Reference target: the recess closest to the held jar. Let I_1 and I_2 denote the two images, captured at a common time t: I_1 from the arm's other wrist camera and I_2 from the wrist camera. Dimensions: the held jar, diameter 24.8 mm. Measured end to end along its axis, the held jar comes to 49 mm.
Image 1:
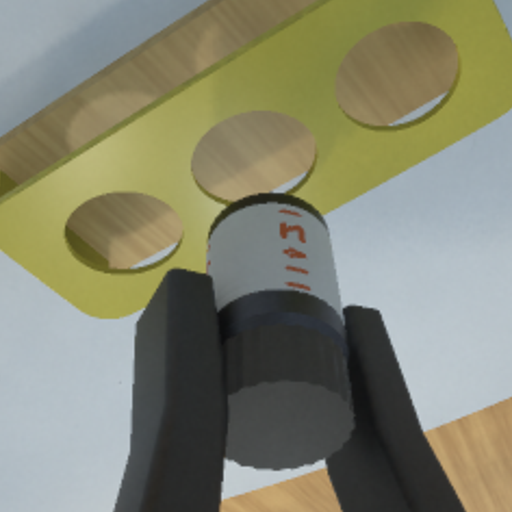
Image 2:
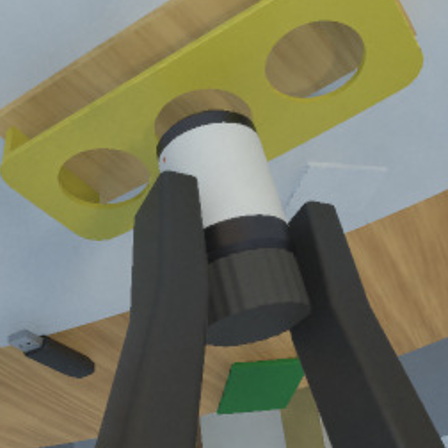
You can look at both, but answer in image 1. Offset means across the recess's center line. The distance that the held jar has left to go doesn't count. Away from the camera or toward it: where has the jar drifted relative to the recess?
Away from it

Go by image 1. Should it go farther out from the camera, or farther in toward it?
Farther in toward the camera, 9 mm.

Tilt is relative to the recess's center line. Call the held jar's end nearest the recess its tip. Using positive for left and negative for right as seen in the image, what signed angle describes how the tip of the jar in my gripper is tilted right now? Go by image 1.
-5°

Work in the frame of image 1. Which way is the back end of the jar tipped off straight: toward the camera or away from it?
The back end is tipped toward the camera.

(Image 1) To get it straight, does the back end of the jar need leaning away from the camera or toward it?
Away from the camera

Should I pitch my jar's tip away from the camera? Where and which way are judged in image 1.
No.
